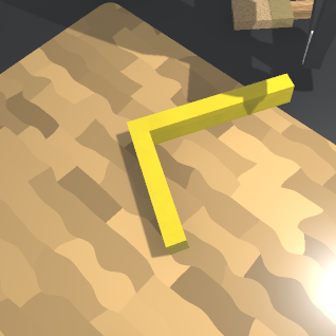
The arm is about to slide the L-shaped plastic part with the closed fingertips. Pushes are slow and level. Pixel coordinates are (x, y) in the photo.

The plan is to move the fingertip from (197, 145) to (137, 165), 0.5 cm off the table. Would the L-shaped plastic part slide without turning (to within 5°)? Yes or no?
Yes
